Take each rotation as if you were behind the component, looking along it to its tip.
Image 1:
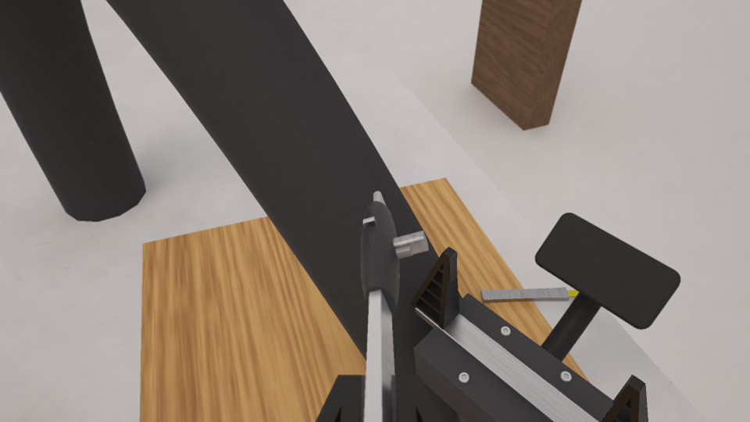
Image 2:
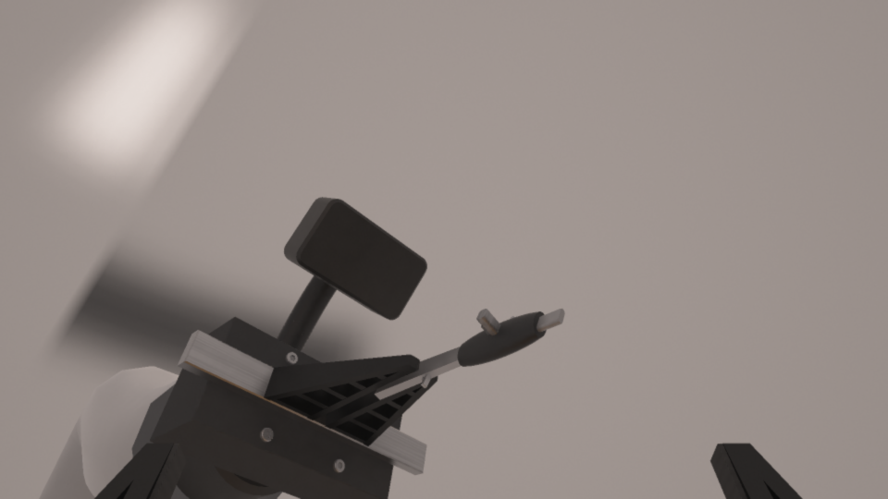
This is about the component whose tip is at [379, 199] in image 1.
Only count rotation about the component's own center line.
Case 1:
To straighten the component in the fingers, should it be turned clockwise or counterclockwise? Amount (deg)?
18.2° clockwise

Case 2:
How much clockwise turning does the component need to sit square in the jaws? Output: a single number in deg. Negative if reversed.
+18.2
